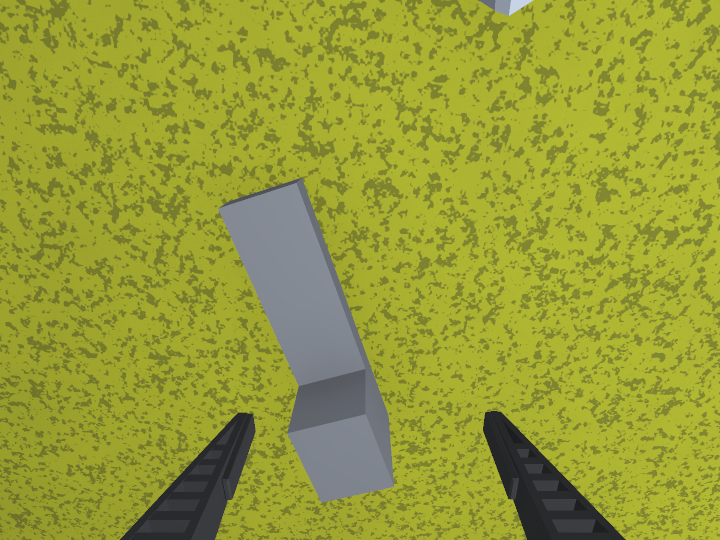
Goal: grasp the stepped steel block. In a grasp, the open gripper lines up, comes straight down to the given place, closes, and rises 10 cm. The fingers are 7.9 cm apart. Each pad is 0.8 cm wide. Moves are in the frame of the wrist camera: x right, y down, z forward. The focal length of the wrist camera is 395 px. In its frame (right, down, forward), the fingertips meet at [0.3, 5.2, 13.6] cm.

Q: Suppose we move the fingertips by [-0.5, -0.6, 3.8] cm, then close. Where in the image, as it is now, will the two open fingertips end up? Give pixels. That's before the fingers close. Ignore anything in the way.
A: [266, 375] and [444, 374]

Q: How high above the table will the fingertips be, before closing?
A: 1.9 cm

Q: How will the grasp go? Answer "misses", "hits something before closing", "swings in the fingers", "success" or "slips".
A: slips

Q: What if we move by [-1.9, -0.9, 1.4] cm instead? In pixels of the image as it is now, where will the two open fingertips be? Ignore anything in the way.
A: [216, 384] and [422, 383]

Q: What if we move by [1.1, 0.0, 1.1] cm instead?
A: [290, 410] and [503, 409]

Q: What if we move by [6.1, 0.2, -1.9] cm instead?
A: [440, 451] and [709, 450]

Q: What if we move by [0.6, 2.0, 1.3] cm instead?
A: [279, 460] and [488, 459]

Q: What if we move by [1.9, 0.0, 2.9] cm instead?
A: [318, 395] and [506, 393]
